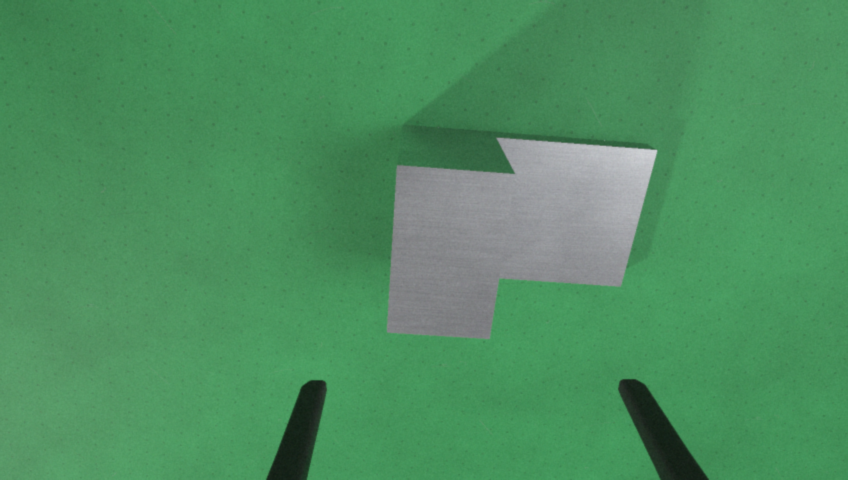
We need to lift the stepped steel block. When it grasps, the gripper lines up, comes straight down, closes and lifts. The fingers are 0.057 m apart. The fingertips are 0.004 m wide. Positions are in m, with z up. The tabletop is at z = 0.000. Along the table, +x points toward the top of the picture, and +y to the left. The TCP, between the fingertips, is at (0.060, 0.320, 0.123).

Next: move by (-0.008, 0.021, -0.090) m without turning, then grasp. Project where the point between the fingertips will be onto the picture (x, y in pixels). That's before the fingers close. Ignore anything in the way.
(389, 235)

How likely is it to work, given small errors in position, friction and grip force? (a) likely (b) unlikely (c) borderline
b

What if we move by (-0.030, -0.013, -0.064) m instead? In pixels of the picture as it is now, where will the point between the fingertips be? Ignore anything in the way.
(491, 327)

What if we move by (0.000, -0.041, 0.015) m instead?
(719, 442)

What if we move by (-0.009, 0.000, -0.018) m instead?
(464, 364)
